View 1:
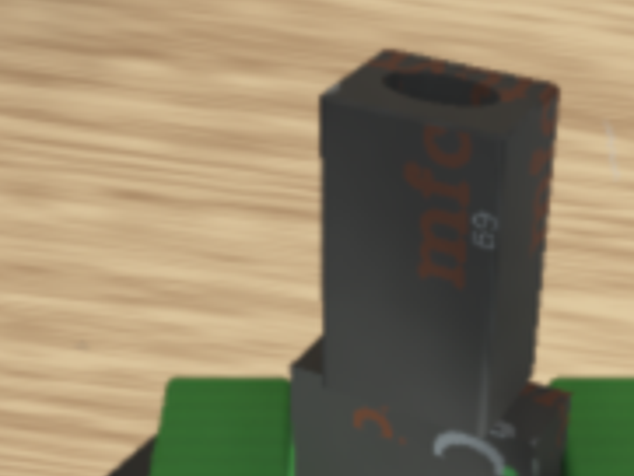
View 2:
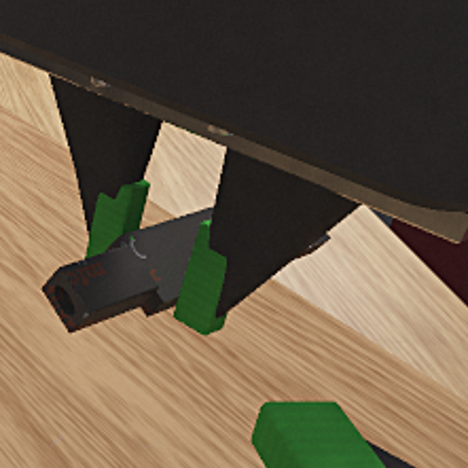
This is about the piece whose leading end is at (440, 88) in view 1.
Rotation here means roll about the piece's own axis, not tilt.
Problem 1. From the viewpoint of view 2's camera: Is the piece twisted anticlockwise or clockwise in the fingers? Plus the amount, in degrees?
Clockwise, 29.1°
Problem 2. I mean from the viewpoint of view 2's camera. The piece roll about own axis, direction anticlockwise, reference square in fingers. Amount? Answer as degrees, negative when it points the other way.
-29.1
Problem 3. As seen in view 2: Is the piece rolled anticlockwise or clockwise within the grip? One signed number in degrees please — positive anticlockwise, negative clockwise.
-29.1
